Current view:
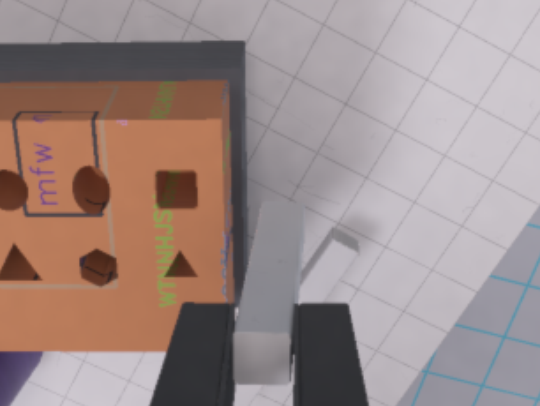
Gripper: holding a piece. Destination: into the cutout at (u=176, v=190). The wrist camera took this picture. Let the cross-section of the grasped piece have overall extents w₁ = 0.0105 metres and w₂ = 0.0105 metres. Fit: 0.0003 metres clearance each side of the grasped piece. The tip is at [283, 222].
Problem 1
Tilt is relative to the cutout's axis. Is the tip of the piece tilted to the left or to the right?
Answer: The tip is tilted to the right.

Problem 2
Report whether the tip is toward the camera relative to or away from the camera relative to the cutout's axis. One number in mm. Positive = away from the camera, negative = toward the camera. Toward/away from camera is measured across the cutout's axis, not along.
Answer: -8

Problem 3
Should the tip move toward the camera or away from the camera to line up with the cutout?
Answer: away

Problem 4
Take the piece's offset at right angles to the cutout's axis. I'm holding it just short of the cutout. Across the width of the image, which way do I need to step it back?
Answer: To the left.

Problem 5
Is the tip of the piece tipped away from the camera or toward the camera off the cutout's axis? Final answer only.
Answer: away

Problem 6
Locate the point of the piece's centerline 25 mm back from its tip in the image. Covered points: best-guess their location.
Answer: [277, 256]

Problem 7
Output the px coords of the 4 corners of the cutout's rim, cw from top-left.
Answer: [155, 170], [196, 170], [197, 209], [157, 209]

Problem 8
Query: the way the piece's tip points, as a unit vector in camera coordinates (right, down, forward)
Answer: [0.10, -0.42, 0.90]

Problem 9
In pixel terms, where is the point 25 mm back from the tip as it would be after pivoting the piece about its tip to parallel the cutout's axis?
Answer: [281, 267]

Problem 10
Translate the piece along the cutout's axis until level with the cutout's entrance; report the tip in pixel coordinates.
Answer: [284, 178]
